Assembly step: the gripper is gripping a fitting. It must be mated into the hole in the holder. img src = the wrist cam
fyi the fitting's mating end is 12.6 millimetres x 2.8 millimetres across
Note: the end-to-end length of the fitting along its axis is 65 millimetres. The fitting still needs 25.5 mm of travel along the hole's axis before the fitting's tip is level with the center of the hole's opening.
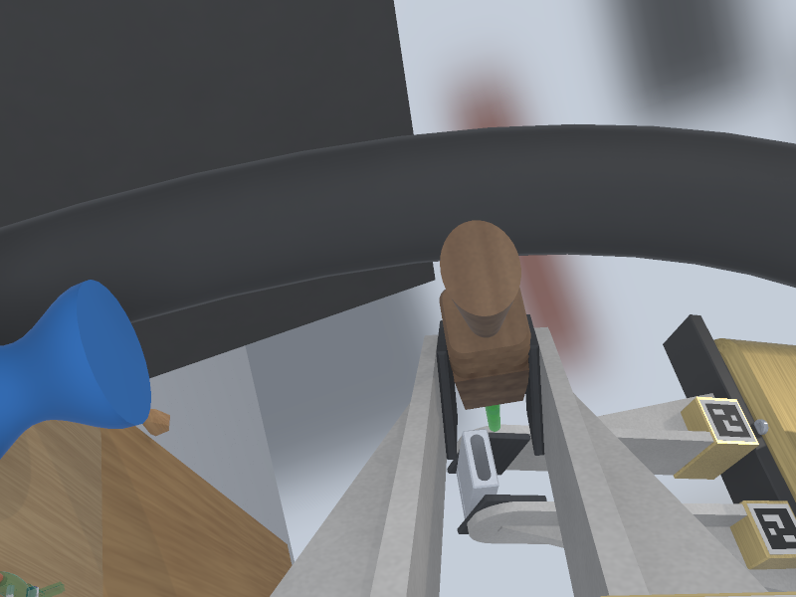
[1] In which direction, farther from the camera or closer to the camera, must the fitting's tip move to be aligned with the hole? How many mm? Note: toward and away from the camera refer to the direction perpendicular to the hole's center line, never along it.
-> 0.1 mm farther

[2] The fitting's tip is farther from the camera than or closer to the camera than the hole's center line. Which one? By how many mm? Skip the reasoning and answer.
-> 0.1 mm closer

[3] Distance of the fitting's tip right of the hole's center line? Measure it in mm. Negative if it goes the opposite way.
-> 0.1

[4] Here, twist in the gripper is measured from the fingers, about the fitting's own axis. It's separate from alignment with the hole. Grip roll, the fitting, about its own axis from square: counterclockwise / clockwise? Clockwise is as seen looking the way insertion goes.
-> counterclockwise

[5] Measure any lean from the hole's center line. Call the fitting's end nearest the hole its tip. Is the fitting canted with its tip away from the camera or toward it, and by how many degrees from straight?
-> Tip away from the camera, 14°

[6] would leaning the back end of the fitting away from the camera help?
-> yes

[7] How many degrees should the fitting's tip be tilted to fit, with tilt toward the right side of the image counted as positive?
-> -5°
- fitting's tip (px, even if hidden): (490, 406)
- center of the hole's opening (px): (480, 457)
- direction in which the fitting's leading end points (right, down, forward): [0.14, 0.46, 0.88]
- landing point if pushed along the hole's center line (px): (480, 457)
